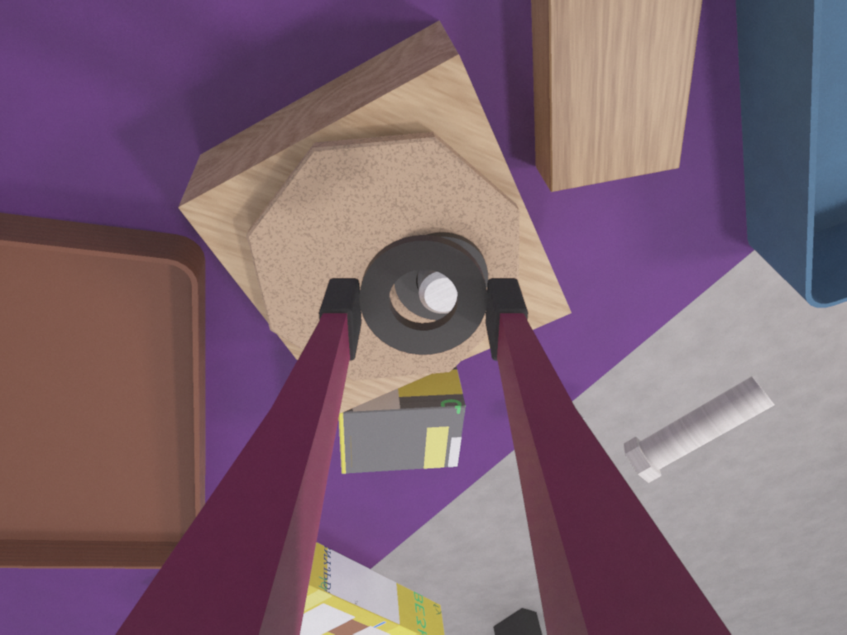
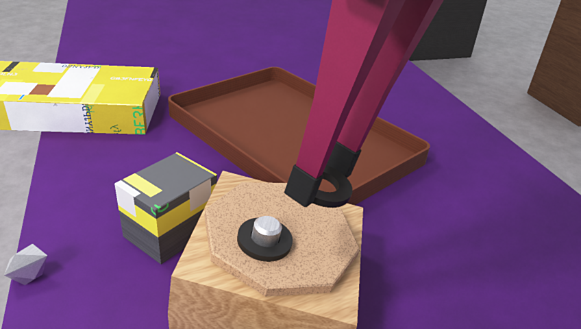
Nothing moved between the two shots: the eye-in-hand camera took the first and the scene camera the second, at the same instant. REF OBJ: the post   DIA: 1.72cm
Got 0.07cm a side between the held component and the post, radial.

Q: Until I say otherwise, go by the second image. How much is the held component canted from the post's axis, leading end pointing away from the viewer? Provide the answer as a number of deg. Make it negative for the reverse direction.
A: -1
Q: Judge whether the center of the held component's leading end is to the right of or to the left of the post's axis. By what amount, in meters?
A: Right, 0.0239 m
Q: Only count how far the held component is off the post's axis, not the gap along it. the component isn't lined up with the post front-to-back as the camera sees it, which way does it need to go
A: back, away from the camera
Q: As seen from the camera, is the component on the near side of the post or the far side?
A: near
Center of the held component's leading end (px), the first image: [423, 293]
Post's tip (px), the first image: [443, 295]
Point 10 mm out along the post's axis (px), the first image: [446, 310]
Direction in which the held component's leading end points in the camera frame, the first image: [0.00, -0.48, 0.88]
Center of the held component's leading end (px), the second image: [320, 187]
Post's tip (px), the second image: [268, 223]
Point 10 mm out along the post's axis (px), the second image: [271, 211]
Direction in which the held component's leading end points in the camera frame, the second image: [-0.28, 0.79, 0.54]
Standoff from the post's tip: 0.0370 m
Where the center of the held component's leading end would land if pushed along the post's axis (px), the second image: [306, 235]
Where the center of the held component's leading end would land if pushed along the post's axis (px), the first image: [417, 237]
